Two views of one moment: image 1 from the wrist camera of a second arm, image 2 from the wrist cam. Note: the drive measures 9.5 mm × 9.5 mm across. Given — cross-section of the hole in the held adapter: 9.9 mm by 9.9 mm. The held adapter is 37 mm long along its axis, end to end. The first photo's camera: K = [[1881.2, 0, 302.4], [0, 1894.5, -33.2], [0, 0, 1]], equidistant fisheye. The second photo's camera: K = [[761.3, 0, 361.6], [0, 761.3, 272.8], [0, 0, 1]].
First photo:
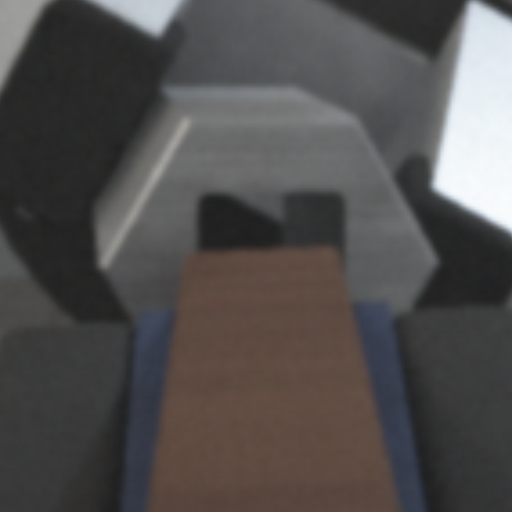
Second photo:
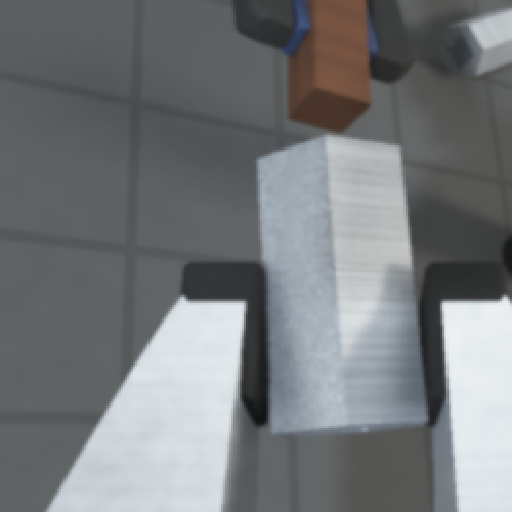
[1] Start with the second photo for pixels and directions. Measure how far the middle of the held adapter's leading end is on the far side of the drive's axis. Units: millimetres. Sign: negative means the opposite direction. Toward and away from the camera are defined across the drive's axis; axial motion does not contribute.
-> -1.6
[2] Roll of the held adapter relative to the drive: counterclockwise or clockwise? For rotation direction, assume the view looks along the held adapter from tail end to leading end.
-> counterclockwise
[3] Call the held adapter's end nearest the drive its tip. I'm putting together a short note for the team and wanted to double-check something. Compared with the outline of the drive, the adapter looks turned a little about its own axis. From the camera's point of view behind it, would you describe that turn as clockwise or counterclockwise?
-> Counterclockwise
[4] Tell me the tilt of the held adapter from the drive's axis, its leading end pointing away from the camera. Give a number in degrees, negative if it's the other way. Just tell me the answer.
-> -6
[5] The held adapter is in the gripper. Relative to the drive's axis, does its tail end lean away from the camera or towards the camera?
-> away
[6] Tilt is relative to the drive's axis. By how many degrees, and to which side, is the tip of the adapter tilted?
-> 3° to the left
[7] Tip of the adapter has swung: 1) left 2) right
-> 1
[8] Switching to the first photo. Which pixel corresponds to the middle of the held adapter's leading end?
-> (271, 266)
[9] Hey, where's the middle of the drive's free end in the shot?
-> (264, 326)
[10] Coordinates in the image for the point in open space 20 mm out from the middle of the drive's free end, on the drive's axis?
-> (261, 257)
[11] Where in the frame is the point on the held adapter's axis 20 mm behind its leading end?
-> (243, 227)
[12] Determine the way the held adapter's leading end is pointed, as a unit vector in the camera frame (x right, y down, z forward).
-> [0.12, -0.01, -0.99]
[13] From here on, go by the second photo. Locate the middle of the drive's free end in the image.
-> (328, 111)
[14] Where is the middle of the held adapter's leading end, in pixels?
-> (331, 166)
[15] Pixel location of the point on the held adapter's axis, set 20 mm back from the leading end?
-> (341, 302)
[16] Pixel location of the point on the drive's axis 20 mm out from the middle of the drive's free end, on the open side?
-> (331, 234)
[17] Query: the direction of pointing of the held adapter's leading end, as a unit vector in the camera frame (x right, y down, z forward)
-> [-0.08, -0.97, 0.25]
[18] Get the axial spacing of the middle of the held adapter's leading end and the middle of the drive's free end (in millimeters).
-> 10.1
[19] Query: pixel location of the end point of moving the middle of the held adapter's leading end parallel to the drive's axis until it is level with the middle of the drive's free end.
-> (329, 105)
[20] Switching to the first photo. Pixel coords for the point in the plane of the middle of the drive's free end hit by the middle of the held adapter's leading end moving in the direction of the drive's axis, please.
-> (273, 302)
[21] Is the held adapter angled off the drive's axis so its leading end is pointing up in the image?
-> yes
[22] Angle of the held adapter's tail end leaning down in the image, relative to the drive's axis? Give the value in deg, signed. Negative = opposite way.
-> 4
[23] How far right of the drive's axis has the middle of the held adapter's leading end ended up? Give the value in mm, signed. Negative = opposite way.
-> 0.6
